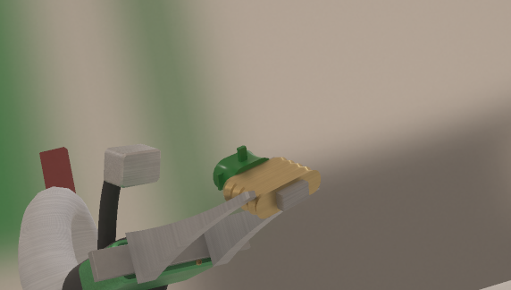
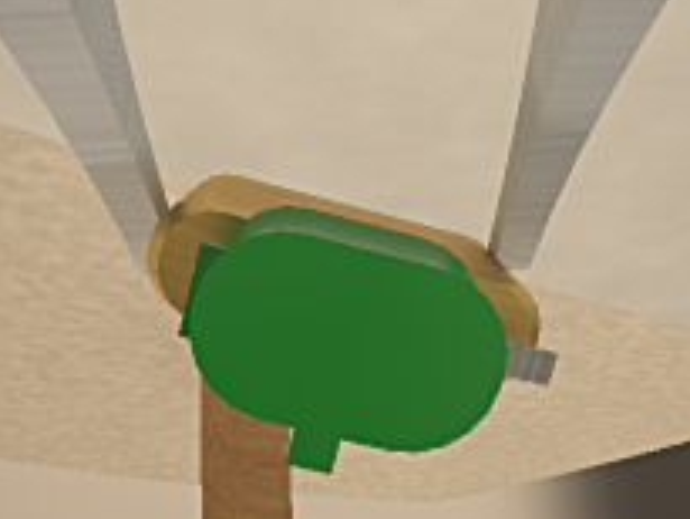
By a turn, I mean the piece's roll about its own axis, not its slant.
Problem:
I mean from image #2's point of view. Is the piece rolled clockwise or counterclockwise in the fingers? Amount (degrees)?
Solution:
clockwise, 17.3°
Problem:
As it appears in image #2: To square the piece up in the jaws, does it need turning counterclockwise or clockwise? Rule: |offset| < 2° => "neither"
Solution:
counterclockwise
